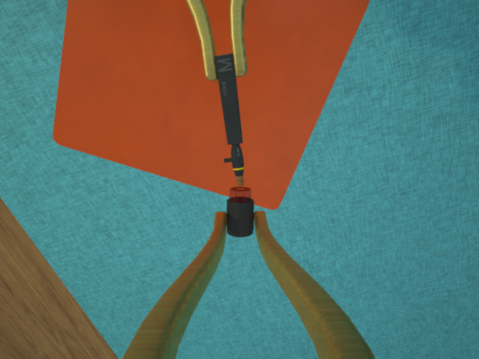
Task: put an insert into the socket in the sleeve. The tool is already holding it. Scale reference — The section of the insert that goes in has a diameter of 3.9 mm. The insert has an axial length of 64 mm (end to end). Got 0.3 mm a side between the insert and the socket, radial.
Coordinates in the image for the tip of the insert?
[240, 185]

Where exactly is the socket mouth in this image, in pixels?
[240, 189]

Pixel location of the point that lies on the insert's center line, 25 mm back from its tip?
[234, 137]

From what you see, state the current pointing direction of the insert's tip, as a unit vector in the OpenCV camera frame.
[0.12, 0.98, 0.18]

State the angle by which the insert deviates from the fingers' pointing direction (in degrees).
0

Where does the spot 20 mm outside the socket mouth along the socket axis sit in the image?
[240, 150]

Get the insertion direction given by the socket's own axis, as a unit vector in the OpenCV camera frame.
[-0.01, 0.98, 0.21]

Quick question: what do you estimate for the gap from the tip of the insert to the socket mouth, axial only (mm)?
1.8

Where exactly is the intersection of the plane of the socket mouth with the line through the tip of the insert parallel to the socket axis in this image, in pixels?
[240, 188]

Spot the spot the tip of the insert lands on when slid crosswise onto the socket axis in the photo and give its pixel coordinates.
[240, 185]

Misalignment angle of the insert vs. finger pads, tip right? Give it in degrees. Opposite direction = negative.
0

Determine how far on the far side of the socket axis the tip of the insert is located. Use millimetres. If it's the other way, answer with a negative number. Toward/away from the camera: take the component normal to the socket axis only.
1.1

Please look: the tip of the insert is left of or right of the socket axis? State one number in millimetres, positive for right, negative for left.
0.1

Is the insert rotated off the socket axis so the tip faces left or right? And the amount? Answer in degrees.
8° right
